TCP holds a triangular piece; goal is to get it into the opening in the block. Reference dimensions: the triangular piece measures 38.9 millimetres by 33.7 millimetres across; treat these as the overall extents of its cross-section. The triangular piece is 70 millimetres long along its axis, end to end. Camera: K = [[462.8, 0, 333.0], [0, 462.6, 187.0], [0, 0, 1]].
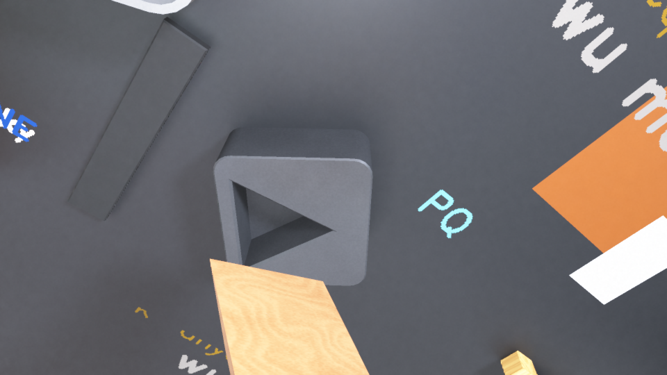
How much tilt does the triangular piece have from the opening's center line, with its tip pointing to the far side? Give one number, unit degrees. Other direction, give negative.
+6

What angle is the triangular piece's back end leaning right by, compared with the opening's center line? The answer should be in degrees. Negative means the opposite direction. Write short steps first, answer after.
Tip at (254, 298)
20 mm back along its center line: (270, 348)
If it were straight, that would be at (242, 352)
The difference has a component of 26.3 px right
At about 3.65 px/mm, that's 26.3 / 3.65 = 7.2 mm
Its back end leans asin(7.2 / 20) = 21° that way, so its tip points left
So: +21

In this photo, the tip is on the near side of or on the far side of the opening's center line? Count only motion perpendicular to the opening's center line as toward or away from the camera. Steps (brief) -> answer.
Tip at (254, 298), opening at (269, 230)
Gap along the axis ≈ 37.4 mm
Pushed straight in, it lands at (271, 225)
Its miss has a component of 5.3 px to the near side
Scale that way ≈ 2.07 px/mm
Offset = 5.3 / 2.07 = 2.6 mm
So: near side
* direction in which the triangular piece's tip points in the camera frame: [-0.35, -0.50, 0.79]
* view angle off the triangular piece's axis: 45°
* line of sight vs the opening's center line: 39°
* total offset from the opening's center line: 2.6 mm
